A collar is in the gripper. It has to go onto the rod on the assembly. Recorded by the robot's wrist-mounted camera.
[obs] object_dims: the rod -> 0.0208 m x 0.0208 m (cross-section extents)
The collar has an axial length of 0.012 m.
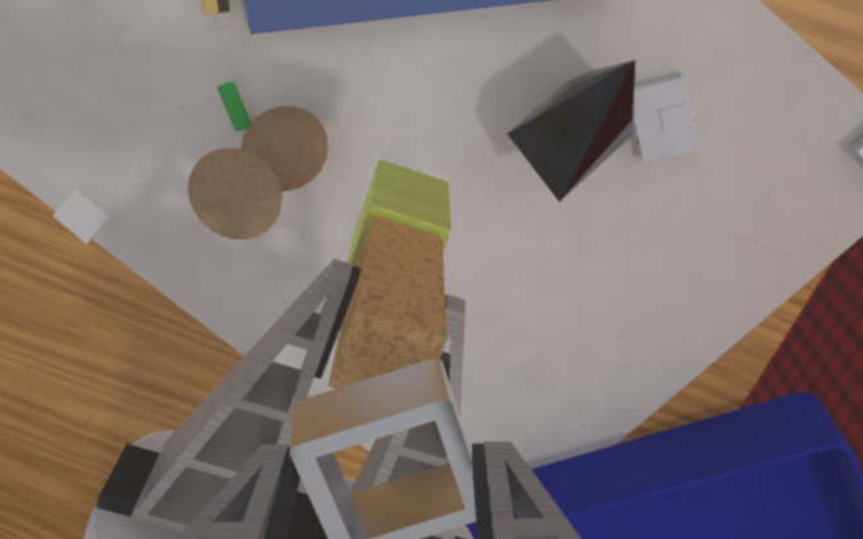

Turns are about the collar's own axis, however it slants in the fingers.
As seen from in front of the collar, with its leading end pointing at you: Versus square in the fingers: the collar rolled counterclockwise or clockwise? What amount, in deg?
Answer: 14° clockwise

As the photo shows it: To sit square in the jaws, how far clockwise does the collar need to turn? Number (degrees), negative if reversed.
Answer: 14

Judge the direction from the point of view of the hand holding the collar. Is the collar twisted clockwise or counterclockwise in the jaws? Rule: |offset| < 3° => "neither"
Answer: counterclockwise
